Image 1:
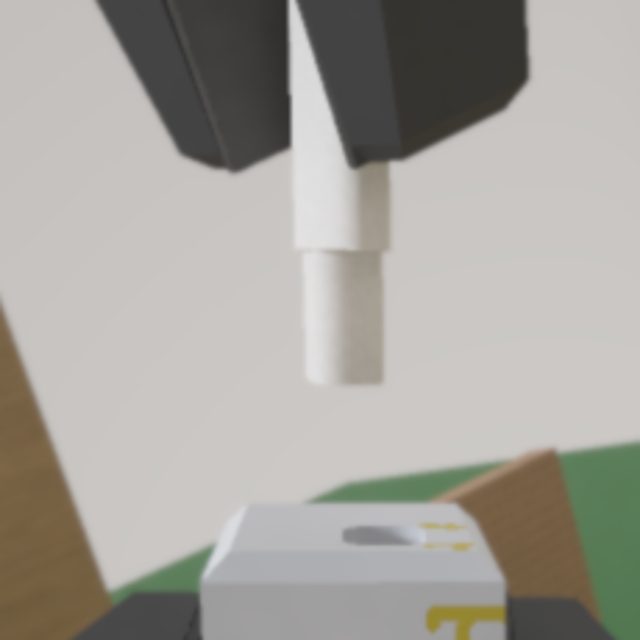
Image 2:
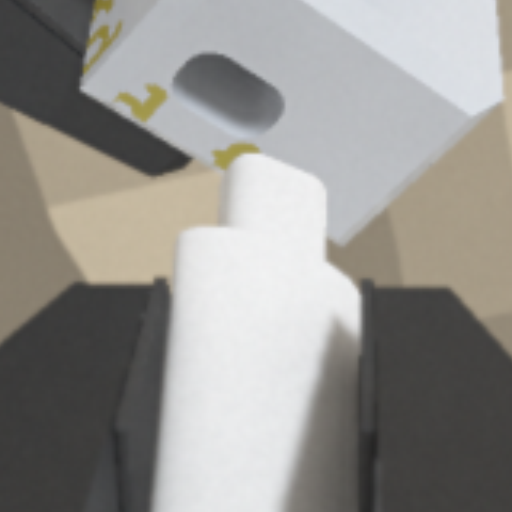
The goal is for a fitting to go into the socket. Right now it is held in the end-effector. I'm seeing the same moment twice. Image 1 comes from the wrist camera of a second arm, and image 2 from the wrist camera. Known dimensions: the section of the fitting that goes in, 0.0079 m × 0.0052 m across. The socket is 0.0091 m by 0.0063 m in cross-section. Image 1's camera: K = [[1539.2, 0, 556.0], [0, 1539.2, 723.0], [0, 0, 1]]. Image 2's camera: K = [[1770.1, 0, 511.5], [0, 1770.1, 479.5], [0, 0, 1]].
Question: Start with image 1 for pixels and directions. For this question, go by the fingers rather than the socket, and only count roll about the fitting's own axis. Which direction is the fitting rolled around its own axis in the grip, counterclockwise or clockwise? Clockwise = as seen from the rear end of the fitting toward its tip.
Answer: Clockwise
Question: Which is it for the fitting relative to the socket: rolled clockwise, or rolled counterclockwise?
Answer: Counterclockwise
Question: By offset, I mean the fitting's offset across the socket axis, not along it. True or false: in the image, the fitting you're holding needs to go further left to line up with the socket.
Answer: False
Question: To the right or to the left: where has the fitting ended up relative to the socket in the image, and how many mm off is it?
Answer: To the left, 2.7 mm
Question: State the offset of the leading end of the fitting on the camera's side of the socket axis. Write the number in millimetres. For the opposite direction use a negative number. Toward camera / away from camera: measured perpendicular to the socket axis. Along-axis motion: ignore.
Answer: -2.9
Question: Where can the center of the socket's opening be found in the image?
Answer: [383, 535]
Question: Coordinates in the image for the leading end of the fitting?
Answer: [345, 381]
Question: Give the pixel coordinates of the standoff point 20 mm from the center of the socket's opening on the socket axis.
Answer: [380, 262]
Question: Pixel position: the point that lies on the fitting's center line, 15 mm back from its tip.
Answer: [341, 172]
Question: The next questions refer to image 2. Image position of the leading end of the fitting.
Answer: [273, 186]
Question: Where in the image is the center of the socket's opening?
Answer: [228, 96]
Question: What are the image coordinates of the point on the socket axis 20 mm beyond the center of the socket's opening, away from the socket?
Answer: [215, 268]
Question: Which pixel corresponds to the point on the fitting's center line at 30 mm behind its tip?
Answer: [259, 488]
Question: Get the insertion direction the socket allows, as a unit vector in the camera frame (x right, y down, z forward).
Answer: [-0.05, -0.77, 0.63]
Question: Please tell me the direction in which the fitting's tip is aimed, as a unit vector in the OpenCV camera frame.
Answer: [-0.05, -0.77, 0.63]
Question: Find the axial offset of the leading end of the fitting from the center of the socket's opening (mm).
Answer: 11.2 mm
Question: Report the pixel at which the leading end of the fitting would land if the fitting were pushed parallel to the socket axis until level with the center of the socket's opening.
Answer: [277, 94]
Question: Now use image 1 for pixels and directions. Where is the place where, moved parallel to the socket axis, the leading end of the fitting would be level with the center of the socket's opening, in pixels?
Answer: [347, 529]
